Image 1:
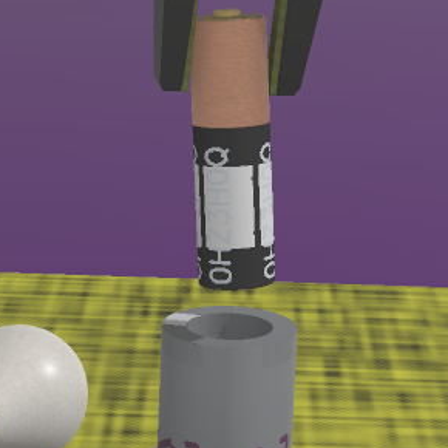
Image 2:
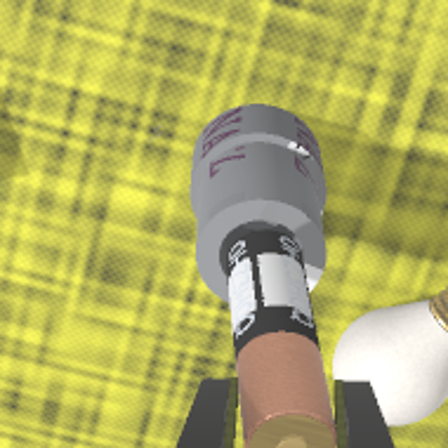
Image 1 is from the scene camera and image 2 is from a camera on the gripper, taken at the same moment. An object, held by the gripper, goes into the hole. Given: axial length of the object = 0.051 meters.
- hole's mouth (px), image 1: [229, 326]
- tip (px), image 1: [237, 283]
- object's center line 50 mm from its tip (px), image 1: [227, 16]
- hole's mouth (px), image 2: [261, 256]
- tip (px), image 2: [264, 259]
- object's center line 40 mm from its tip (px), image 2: [284, 402]
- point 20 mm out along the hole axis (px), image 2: [263, 310]
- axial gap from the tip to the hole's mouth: 10 mm
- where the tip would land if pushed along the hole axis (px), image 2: [262, 234]
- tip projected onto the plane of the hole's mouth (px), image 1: [234, 334]
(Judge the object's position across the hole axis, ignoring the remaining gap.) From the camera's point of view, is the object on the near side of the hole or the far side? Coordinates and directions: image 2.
The near side.
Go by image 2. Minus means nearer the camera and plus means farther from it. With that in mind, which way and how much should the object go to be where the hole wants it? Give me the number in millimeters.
+5 mm
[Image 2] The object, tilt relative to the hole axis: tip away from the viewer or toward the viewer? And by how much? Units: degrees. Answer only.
toward, 6°
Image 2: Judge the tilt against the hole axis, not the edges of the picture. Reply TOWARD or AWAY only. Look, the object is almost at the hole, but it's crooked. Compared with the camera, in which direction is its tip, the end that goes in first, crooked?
TOWARD
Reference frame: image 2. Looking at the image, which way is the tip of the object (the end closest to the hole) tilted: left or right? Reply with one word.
left
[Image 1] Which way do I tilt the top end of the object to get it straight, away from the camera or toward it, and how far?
Toward the camera, 5 degrees
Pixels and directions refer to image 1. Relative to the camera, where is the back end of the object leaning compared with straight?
Away from the camera
